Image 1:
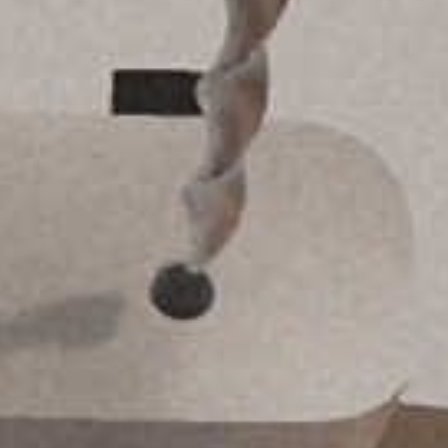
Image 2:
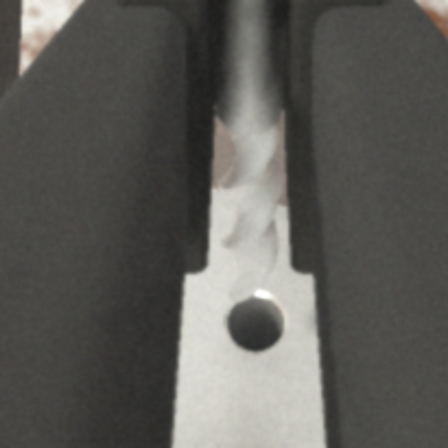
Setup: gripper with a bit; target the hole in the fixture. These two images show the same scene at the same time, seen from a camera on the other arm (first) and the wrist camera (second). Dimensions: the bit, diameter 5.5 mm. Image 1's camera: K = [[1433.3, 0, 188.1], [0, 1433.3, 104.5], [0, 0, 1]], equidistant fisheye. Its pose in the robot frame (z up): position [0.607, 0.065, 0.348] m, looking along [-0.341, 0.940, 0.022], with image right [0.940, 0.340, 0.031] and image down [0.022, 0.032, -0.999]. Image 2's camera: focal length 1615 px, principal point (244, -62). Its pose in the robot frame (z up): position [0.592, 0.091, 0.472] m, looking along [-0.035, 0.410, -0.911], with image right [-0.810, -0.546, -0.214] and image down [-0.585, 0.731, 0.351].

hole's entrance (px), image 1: (182, 290)
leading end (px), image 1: (202, 248)
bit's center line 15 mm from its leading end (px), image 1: (221, 146)
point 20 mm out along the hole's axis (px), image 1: (204, 165)
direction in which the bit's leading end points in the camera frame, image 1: [-0.09, 0.60, 0.79]
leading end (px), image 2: (249, 280)
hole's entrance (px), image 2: (255, 322)
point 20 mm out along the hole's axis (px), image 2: (256, 250)
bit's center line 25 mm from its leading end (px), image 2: (249, 176)
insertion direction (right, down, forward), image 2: [0.00, 0.53, 0.85]
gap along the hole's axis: 8.9 mm
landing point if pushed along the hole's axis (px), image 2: (249, 311)
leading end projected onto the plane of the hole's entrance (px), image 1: (192, 299)
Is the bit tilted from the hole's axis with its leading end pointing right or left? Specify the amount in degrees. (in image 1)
0°
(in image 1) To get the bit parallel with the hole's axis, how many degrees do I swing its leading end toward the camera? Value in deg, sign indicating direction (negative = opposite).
0
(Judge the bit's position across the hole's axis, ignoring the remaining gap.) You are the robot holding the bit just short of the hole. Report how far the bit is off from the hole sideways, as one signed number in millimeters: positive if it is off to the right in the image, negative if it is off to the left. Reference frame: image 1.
+1.1 mm
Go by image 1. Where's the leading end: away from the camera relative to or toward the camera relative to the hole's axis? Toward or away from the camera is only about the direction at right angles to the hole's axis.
toward
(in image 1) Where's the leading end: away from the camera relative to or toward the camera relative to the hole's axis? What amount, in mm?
toward, 0.7 mm
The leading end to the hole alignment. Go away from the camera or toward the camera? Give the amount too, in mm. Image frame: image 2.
toward, 1.1 mm
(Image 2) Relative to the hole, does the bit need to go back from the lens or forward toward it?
Forward toward the lens, 1.1 mm.
